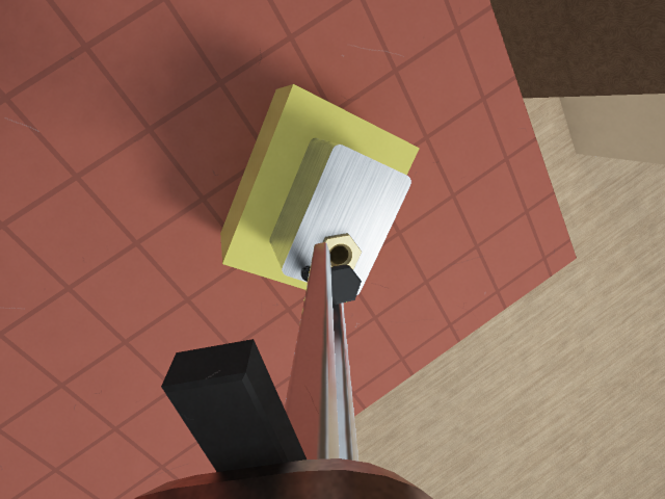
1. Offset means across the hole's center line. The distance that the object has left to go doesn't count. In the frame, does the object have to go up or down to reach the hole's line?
It has to go up in the frame.
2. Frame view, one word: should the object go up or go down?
up
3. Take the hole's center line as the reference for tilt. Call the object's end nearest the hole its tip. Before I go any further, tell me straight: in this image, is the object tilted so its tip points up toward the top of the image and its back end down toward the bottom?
No
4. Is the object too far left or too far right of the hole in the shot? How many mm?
Left, 15.7 mm
